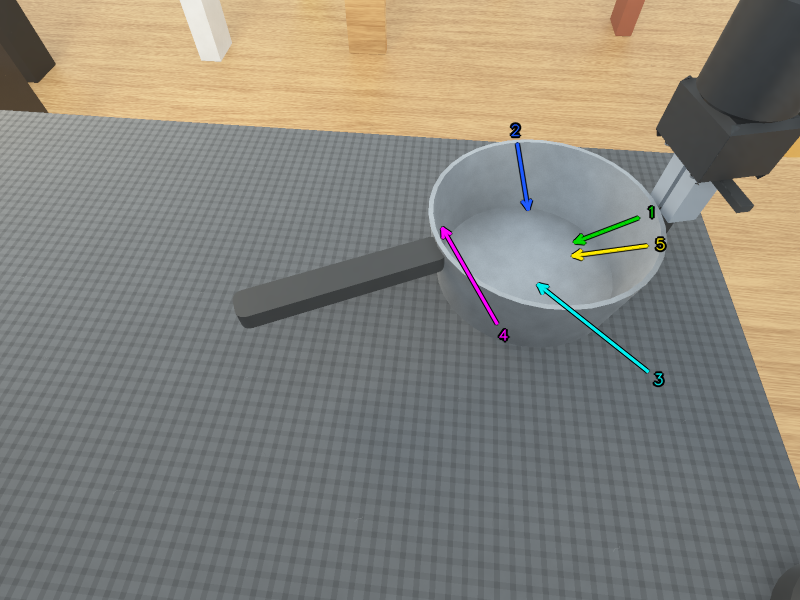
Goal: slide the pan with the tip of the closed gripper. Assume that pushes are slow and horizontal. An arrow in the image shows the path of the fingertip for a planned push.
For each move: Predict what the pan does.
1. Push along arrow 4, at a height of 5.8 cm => It slides, and turns clockwise by about 30° (seen from above).
